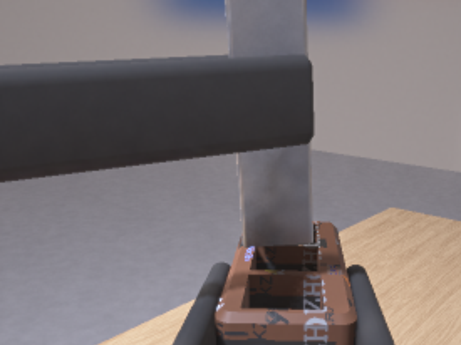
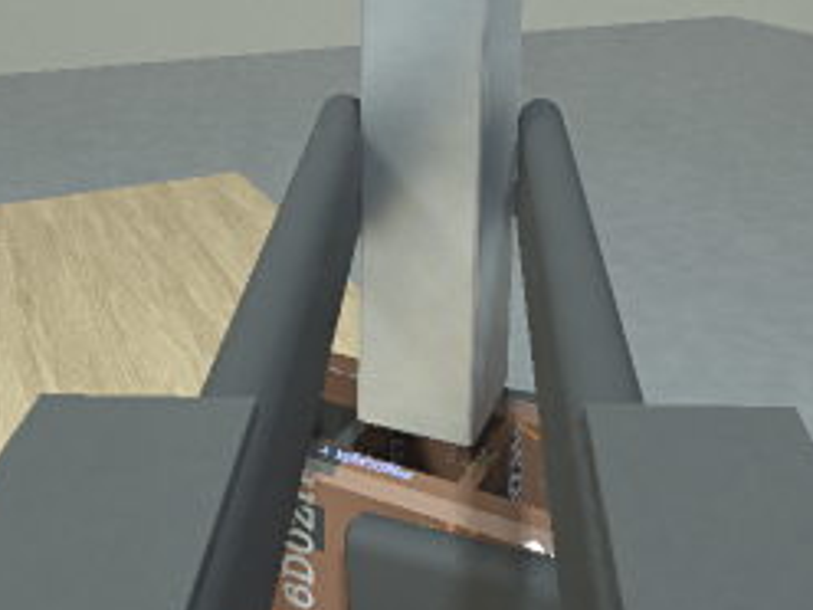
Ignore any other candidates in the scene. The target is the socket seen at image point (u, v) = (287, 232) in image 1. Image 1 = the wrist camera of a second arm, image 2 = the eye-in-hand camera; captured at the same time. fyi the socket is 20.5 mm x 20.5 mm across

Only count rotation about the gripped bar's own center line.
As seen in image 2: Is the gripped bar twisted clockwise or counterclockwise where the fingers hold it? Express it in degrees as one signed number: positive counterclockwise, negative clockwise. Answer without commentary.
-18.8
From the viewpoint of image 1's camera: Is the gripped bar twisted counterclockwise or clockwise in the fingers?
Clockwise
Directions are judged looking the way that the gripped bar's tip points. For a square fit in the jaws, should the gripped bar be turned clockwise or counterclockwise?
Counterclockwise
